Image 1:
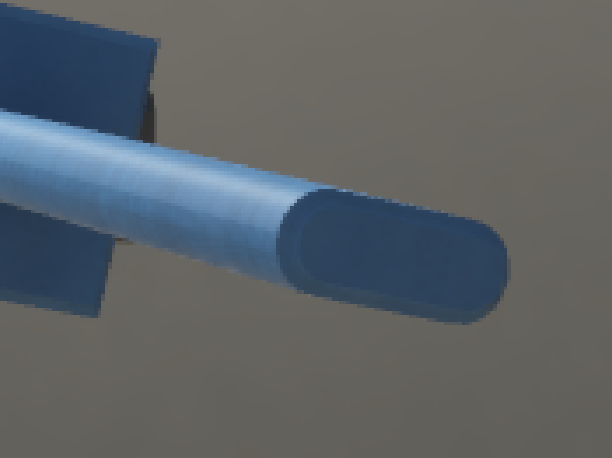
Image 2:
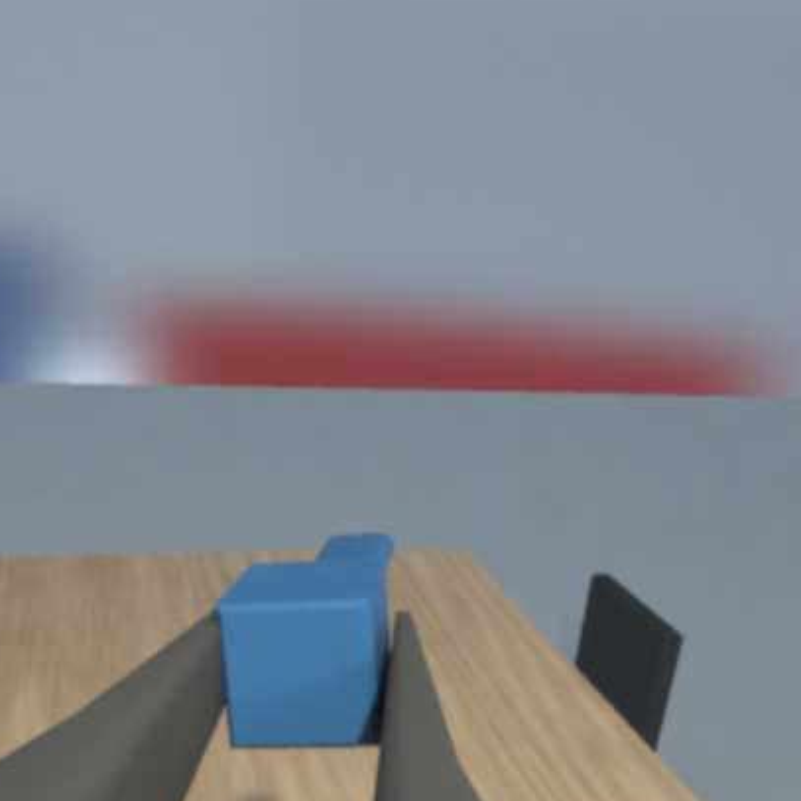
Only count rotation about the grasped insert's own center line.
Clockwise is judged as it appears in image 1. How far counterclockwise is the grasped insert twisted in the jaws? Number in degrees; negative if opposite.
-9
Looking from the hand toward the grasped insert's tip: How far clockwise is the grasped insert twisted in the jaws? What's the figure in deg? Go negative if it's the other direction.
-9
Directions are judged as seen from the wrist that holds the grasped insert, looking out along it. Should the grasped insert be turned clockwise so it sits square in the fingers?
yes
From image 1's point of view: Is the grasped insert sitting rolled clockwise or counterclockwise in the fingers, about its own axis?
clockwise
